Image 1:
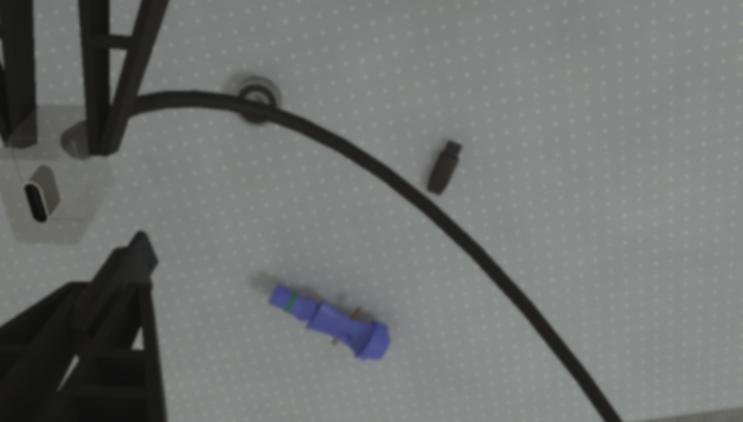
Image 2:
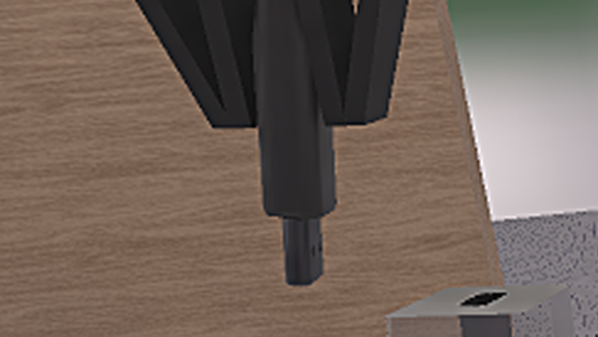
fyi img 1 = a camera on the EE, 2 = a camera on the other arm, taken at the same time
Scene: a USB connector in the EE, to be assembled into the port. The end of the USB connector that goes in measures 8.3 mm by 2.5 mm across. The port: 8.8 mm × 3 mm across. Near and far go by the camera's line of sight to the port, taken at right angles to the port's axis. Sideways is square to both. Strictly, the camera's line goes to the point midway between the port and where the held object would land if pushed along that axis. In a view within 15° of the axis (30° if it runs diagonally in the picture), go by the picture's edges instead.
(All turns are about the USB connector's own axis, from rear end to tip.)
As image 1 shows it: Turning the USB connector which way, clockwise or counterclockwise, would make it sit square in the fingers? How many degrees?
Clockwise, 11°
